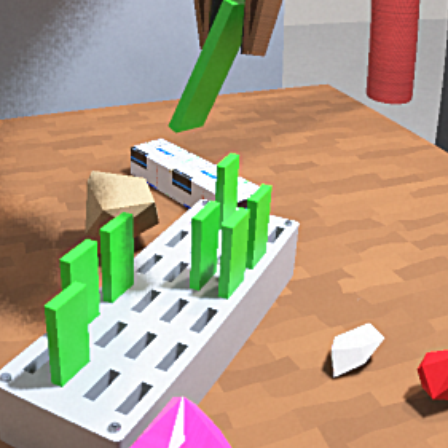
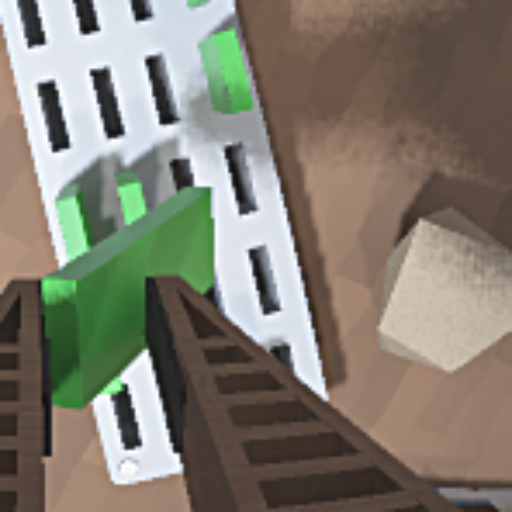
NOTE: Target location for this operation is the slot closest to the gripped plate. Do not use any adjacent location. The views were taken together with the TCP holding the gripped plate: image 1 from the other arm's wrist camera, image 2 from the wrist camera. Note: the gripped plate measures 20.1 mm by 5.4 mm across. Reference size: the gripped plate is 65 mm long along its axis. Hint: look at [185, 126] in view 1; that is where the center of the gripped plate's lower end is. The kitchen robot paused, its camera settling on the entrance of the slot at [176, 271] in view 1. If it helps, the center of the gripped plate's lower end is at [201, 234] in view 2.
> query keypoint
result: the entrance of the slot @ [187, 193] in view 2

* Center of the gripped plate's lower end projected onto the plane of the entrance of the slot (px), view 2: [172, 196]
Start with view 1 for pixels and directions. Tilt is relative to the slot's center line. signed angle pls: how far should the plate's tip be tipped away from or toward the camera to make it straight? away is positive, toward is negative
-10°
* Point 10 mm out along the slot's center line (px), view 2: [190, 196]
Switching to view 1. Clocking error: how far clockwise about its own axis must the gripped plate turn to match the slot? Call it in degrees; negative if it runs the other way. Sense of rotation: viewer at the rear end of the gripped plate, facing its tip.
-13
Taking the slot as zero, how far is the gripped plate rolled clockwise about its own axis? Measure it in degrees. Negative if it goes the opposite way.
13
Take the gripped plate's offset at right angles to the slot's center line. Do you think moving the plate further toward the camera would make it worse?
Yes
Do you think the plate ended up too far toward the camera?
Yes
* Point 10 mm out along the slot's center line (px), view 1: [176, 254]
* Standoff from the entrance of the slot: 7.92 cm
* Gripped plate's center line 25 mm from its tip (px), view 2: [159, 269]
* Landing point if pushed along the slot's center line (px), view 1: [183, 273]
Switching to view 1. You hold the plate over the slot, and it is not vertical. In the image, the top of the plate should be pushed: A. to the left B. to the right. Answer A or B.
A
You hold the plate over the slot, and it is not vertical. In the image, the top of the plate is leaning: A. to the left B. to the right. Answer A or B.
B
